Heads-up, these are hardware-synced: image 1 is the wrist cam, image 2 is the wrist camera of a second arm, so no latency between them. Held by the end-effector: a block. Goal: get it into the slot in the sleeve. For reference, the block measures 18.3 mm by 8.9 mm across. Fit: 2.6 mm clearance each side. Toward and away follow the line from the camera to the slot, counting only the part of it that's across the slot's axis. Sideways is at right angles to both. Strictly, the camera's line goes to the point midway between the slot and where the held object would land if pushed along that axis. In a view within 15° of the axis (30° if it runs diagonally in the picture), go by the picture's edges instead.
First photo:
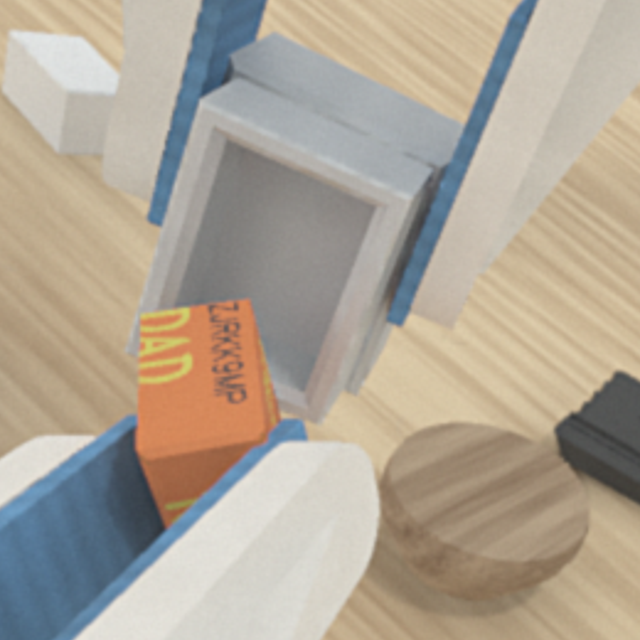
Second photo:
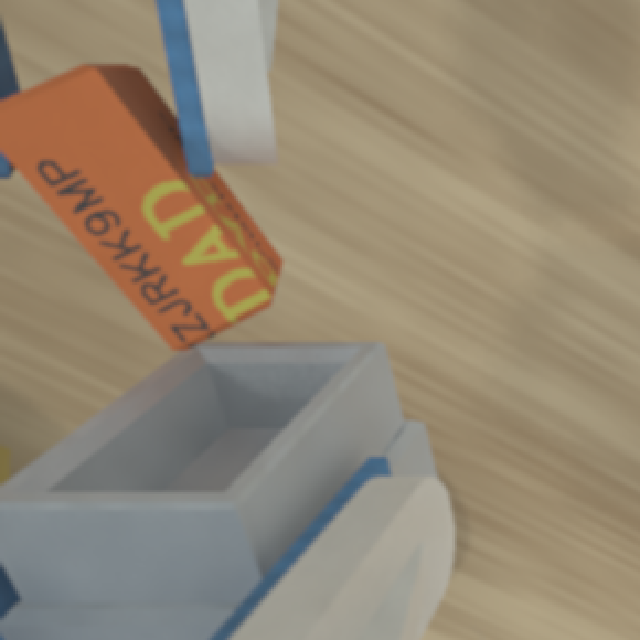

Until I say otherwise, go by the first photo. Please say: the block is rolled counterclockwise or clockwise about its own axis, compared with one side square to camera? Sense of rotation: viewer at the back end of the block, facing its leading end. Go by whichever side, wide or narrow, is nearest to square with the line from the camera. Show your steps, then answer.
Across its leading end, its midline runs from [175, 388] to [263, 374]
Square to the camera, that would run from [174, 383] to [264, 379]
So it's rolled about 10° counterclockwise
So: Counterclockwise

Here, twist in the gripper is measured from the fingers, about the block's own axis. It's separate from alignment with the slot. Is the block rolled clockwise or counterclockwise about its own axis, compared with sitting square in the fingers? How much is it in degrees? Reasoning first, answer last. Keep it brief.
Across its leading end, its midline runs from [175, 388] to [263, 374]
Square in the fingers, that would run from [176, 391] to [262, 371]
So it's rolled about 6° clockwise
So: Clockwise, 6 degrees

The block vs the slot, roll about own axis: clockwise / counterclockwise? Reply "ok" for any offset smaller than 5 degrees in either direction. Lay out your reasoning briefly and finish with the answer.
Across its leading end, its midline runs from [175, 388] to [263, 374]
Matched to the slot, that would run from [175, 373] to [262, 388]
So it's rolled about 26° counterclockwise
So: Counterclockwise

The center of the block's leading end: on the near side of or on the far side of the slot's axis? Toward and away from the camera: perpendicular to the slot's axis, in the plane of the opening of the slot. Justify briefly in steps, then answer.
The first photo: leading end at [220, 381], slot at [264, 278]
The second photo: leading end at [238, 306], slot at [209, 410]
Let g be the gap along the axis, d the offset away from the first photo's camera, and s the offset to the right in the first photo
s ≈ 3.2 mm
In the first photo it looks 10.5 mm out along the axis: 0.51 g + 0.86 d - 0.02 s = 10.5
In the second photo it looks 8.7 mm out along the axis: 0.91 g + 0.25 d + 0.33 s = 8.7
Solving: g = 6.0 mm, d = 8.7 mm
So: Far side

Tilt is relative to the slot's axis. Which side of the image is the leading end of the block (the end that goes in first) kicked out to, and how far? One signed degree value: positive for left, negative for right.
21°

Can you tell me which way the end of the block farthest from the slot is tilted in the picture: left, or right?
Right
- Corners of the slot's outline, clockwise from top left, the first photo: [222, 141], [373, 210], [300, 397], [158, 343]
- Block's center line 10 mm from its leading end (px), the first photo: [224, 442]
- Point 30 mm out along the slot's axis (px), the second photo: [77, 48]
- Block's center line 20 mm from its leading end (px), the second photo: [76, 103]
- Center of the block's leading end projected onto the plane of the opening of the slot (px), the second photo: [256, 363]
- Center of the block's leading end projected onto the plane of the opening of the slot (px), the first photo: [242, 354]

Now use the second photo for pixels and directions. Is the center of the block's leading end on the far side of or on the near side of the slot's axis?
Far side
